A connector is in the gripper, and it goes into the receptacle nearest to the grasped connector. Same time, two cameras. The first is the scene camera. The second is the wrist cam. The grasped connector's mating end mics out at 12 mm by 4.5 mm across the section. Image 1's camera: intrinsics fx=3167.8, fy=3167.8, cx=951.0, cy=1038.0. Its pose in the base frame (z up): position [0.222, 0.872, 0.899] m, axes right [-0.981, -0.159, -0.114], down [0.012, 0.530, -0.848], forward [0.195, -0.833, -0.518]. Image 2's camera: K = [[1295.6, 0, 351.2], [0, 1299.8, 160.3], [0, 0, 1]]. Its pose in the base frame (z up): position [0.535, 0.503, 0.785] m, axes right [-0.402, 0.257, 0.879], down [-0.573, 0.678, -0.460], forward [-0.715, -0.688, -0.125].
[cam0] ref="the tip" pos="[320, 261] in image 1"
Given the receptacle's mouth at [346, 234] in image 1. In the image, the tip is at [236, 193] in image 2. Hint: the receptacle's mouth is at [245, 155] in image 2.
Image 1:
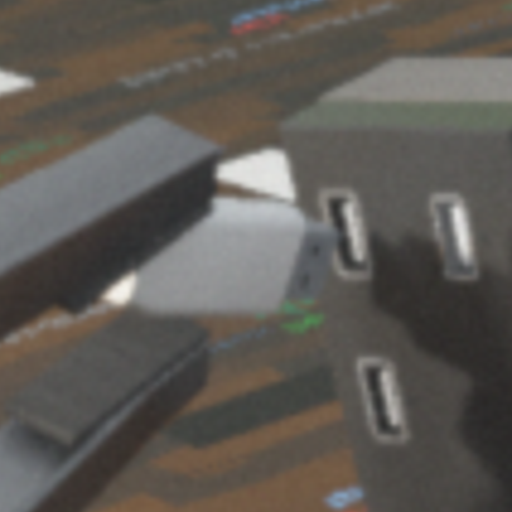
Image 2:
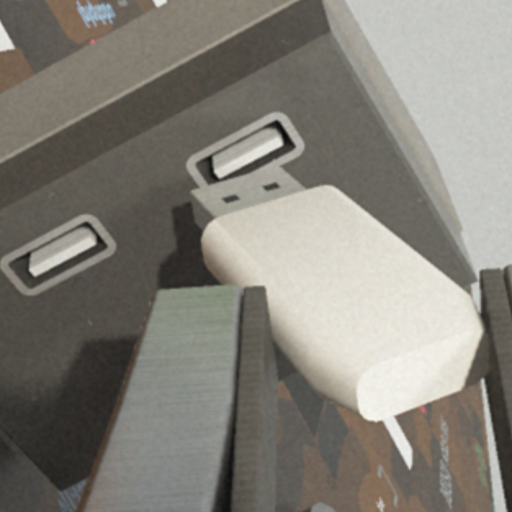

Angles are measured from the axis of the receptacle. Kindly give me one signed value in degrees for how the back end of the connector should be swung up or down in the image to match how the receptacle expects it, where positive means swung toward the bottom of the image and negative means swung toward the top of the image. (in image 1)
+17.6°
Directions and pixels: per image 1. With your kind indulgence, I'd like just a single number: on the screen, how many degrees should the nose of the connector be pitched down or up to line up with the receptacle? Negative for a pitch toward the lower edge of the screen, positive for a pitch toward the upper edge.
+17.6°
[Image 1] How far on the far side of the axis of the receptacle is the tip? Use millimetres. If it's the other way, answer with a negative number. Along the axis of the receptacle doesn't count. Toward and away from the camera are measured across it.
0.9
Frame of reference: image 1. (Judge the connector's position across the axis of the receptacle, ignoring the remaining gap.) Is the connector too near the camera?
No
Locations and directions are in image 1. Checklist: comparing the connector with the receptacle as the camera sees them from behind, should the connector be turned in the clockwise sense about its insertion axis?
No
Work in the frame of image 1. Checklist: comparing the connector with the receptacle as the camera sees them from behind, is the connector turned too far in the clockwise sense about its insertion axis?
Yes
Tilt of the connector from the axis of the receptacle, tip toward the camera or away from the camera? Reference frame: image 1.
Away
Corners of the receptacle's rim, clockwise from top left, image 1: [325, 196], [351, 196], [367, 272], [341, 271]
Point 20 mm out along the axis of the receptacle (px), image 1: [276, 274]
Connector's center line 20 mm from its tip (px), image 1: [244, 258]
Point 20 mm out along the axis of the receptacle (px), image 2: [257, 240]
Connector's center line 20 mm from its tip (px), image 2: [301, 254]
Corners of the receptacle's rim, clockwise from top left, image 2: [193, 163], [278, 117], [297, 148], [213, 192]
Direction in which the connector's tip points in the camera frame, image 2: [-0.43, -0.32, 0.84]
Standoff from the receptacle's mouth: 8.1 mm
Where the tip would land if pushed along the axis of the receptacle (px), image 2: [233, 161]
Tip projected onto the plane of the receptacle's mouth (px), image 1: [348, 244]
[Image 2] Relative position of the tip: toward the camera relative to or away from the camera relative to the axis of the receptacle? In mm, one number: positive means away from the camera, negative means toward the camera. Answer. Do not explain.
0.6
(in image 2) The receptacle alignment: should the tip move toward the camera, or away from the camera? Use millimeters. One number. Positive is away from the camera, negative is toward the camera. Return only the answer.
-0.6
